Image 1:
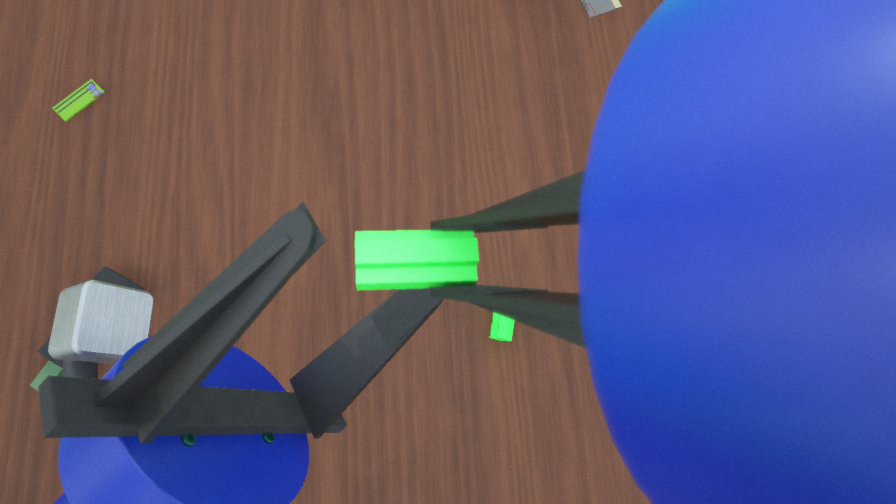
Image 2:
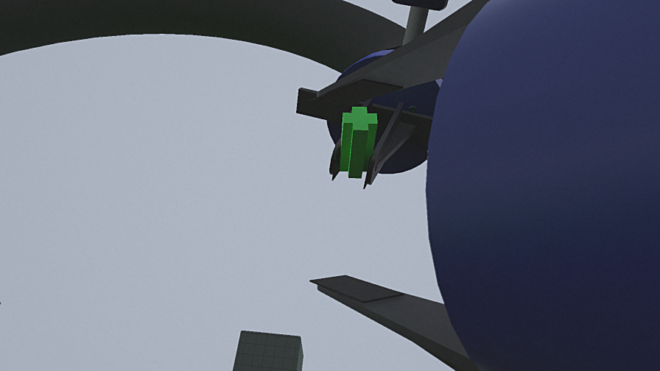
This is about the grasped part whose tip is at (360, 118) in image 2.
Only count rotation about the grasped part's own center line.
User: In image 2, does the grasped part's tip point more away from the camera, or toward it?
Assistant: Toward
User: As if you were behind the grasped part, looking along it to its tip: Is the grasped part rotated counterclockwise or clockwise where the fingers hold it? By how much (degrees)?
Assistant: 18° clockwise
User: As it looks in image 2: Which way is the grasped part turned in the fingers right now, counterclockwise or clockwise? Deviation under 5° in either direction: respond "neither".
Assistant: Counterclockwise
